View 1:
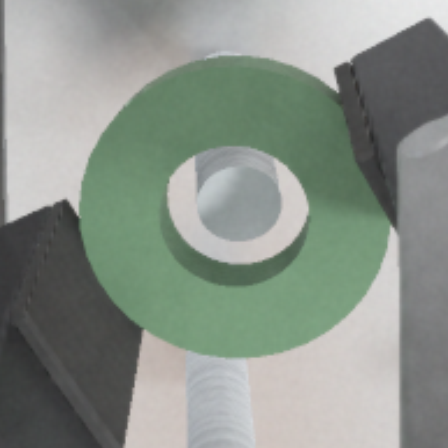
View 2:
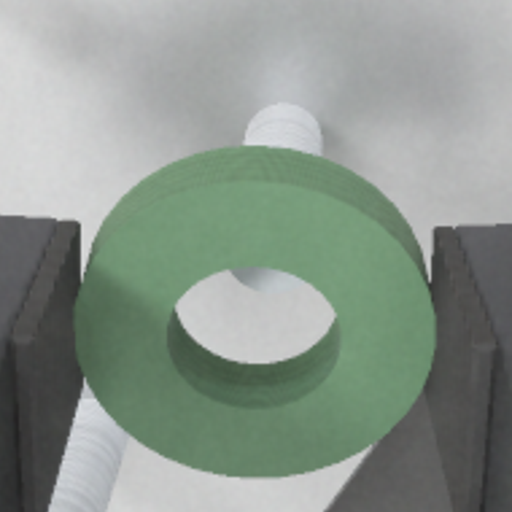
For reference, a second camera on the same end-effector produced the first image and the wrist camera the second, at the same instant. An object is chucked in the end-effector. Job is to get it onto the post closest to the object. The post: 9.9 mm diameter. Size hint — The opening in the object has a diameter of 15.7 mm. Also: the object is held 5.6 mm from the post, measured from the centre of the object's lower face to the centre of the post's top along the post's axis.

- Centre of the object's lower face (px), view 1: [238, 198]
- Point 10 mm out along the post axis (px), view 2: [268, 281]
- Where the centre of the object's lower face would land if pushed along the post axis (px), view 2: [258, 277]
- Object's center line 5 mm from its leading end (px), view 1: [235, 210]

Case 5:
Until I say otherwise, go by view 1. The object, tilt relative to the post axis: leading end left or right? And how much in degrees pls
Right, 5.2°

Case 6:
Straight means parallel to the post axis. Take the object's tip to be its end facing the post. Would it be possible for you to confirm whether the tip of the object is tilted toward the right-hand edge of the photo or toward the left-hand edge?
It is tilted toward the right-hand edge.

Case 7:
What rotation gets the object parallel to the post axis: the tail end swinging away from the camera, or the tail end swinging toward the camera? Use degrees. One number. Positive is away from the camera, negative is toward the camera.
9.8

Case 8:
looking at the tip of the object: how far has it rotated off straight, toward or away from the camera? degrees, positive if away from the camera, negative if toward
+9.8°
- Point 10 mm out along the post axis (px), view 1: [244, 242]
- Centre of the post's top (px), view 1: [239, 204]
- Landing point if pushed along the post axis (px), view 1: [236, 177]
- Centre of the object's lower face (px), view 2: [256, 296]

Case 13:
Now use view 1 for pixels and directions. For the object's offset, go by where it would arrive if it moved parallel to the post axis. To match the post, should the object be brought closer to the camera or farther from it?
Farther

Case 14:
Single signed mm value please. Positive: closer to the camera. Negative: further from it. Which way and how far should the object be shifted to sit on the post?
-3.5
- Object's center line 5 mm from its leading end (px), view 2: [254, 324]
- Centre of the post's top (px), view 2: [272, 247]

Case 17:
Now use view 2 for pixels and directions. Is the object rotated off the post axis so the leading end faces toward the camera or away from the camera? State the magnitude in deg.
Toward, 10.8°

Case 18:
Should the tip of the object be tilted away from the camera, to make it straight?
Yes

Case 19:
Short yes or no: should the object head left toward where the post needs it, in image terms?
No
